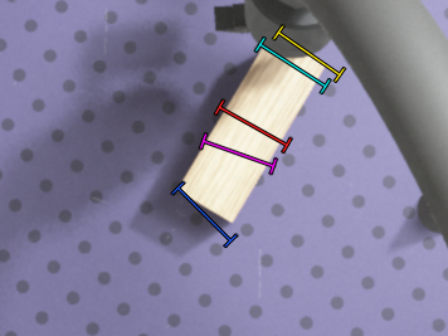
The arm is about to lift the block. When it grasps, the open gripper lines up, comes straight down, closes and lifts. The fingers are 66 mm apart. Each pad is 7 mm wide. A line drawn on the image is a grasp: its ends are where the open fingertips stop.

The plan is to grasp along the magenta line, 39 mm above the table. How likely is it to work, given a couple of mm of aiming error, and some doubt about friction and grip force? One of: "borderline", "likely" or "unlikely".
likely
